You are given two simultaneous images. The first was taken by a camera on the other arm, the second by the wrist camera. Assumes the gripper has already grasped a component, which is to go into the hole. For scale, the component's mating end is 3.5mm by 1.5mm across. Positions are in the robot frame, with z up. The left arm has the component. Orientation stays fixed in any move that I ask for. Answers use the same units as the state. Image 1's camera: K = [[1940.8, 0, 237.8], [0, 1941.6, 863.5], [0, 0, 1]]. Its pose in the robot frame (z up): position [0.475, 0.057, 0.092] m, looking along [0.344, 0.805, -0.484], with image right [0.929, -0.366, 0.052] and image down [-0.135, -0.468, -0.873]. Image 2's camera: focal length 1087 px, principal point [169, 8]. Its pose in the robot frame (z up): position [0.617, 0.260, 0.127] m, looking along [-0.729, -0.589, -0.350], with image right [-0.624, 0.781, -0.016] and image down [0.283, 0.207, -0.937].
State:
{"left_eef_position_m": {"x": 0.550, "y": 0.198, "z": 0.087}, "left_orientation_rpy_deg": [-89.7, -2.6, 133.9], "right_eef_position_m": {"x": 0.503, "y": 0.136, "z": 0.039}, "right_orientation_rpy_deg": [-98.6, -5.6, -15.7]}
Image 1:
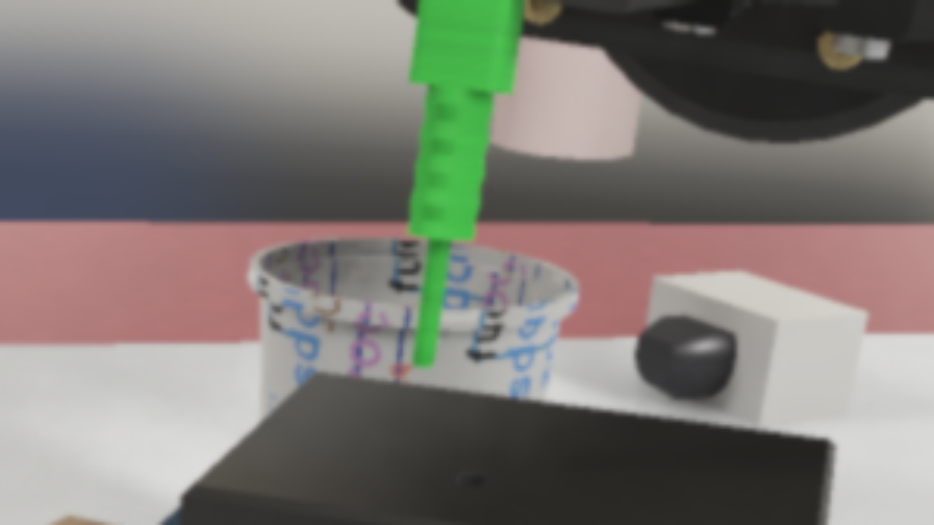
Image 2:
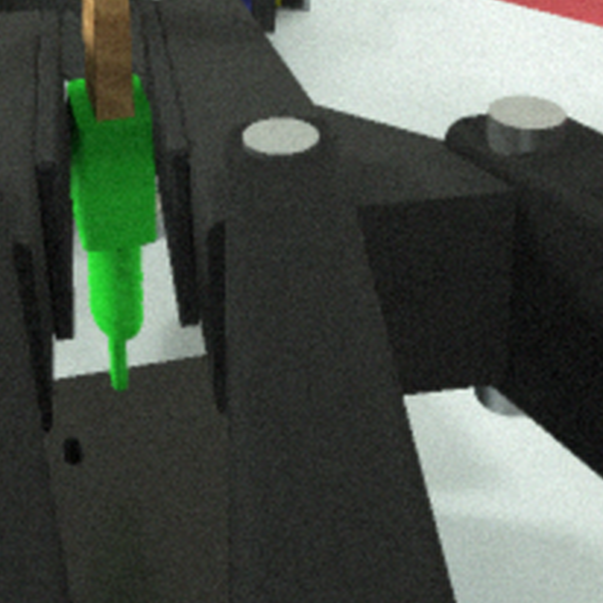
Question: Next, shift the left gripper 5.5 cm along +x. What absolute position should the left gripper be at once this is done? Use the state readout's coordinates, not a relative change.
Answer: {"x": 0.605, "y": 0.198, "z": 0.087}
